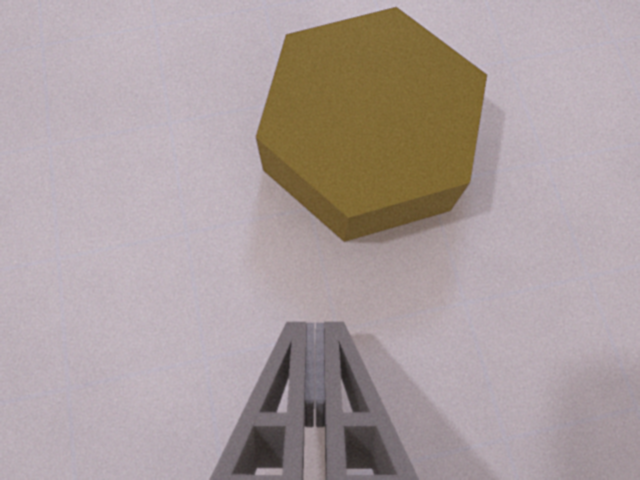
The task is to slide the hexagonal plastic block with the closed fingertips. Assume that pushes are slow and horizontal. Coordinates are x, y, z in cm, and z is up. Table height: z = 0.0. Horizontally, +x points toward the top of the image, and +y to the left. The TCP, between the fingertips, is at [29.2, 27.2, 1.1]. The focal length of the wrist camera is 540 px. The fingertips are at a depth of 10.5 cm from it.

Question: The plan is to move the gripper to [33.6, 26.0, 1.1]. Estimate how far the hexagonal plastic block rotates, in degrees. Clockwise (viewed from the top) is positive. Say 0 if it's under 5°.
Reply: 0

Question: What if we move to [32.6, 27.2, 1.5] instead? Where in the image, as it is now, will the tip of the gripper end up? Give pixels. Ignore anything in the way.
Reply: [315, 164]

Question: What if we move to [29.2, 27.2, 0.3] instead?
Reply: [315, 338]

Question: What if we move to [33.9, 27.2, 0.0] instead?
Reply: [315, 143]

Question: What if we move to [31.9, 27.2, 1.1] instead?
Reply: [315, 203]
